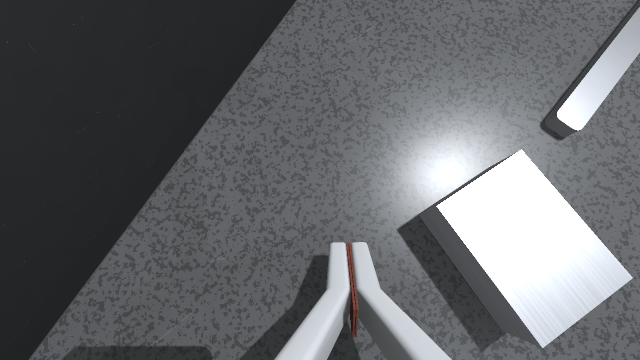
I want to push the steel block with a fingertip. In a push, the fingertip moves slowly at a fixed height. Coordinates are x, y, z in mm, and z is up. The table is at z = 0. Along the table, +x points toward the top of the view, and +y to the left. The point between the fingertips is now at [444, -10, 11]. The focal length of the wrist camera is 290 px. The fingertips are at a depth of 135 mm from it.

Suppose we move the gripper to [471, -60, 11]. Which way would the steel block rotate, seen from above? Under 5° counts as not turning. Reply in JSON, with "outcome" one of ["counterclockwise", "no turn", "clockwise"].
{"outcome": "clockwise"}
